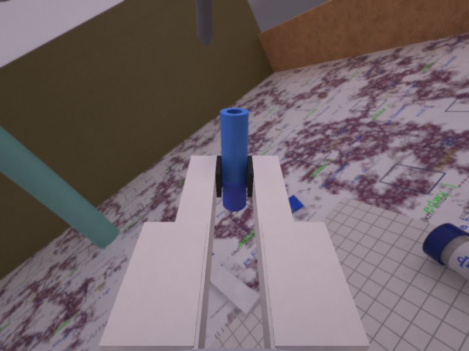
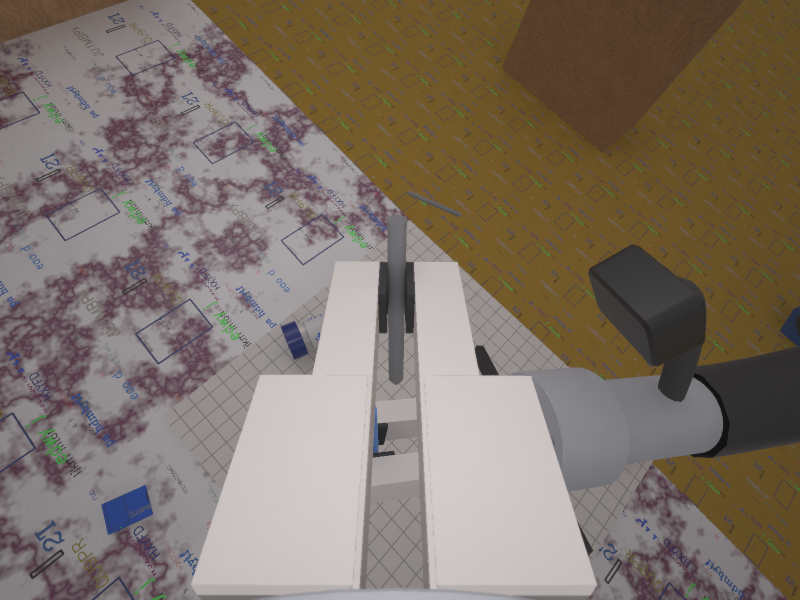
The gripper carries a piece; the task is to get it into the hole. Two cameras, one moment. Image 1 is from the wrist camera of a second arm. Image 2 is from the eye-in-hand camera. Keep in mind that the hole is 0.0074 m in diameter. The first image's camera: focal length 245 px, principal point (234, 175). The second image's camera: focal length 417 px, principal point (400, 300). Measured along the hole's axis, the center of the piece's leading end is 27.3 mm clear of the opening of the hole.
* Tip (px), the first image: (205, 45)
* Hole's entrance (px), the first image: (234, 111)
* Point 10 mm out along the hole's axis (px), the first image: (234, 88)
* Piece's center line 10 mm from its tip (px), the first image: (204, 12)
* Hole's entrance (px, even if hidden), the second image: (361, 410)
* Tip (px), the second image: (396, 383)
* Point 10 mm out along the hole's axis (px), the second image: (360, 396)
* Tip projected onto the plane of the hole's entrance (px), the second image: (395, 425)
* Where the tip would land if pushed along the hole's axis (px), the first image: (209, 119)

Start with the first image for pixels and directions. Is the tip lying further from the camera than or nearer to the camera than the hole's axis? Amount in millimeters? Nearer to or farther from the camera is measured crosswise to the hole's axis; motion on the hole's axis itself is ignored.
12.4 mm nearer

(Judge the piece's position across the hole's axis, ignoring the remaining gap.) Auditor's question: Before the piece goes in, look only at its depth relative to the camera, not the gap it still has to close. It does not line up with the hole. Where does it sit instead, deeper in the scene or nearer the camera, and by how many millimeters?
Nearer the camera, 12.4 mm

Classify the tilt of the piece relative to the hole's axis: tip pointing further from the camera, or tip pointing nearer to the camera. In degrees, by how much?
0 degrees

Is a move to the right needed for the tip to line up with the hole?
Yes

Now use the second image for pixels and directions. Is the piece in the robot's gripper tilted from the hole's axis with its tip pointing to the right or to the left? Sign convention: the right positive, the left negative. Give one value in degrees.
0
